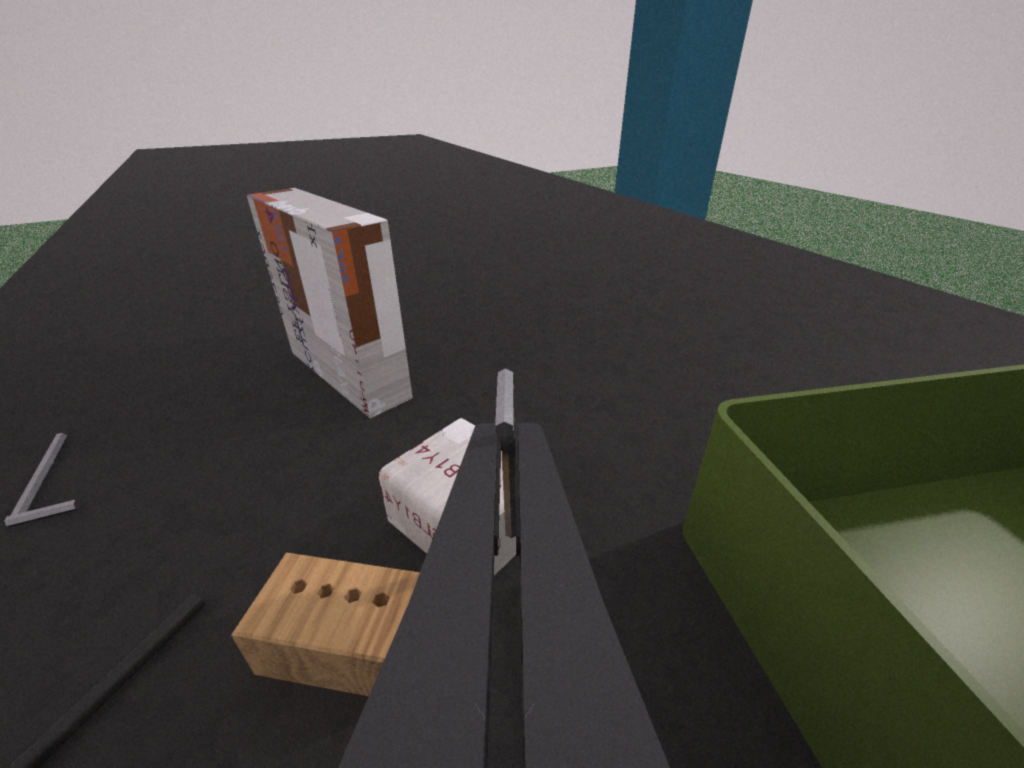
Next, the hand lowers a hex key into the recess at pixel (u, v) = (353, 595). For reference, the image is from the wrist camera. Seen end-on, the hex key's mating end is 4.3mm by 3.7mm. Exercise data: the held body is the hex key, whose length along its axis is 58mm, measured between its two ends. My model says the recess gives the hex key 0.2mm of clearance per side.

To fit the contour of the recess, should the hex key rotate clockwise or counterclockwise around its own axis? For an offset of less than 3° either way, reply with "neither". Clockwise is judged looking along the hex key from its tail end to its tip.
clockwise
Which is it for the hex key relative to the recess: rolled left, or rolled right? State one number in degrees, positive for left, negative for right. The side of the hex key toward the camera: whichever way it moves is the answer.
-9
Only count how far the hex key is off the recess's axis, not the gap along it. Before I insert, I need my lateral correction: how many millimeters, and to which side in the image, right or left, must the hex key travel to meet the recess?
48.0 mm, left
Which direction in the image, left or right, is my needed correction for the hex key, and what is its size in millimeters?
Left, 48.0 mm
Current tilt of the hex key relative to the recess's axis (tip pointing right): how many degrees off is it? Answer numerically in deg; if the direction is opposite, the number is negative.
1
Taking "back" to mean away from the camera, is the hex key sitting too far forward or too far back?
too far back
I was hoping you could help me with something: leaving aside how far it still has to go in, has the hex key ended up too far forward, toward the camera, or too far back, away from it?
back
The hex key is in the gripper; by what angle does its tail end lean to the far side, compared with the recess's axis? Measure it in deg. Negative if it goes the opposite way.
1
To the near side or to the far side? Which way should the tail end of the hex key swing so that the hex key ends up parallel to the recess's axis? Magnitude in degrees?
1° to the near side
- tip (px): [511, 533]
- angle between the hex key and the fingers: 91°
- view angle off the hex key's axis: 40°
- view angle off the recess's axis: 36°
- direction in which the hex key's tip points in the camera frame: [0.03, 0.84, 0.54]
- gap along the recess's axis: 6.8 mm
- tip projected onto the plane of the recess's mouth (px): [511, 547]
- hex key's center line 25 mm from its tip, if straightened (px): [511, 473]
